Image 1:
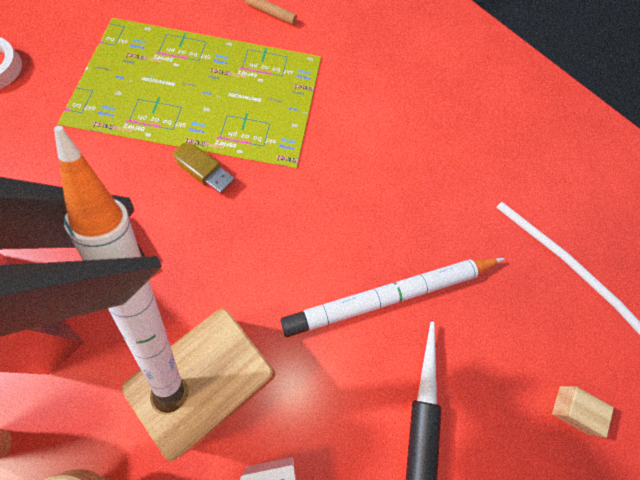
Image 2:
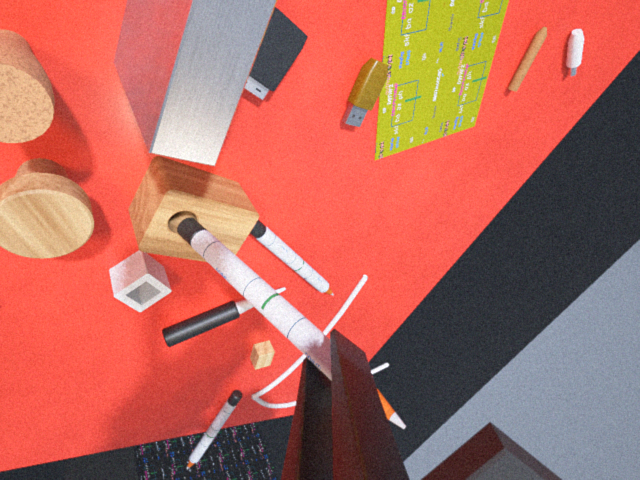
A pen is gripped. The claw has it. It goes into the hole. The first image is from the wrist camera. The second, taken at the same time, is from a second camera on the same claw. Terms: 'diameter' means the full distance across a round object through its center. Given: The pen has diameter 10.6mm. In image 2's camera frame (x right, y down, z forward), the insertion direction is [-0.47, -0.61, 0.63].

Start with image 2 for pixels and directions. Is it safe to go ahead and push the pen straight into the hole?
No. Swing the pen's back end 17° left and 4° to the near side, pivoting on its leading end. Then guide it straight in.
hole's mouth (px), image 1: (169, 394)
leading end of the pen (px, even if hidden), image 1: (170, 392)
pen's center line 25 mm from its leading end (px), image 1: (161, 371)
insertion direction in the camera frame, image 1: [-0.08, 0.37, 0.93]
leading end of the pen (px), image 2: (185, 225)
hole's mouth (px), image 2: (183, 223)
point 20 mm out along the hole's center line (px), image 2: (193, 249)
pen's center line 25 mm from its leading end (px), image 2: (215, 253)
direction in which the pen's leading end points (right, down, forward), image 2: [-0.72, -0.52, 0.47]
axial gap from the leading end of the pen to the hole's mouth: 1.5 mm
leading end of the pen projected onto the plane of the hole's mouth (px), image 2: (185, 223)
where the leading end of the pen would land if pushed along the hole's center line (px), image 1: (171, 392)
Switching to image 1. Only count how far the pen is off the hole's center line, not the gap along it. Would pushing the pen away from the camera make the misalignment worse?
No
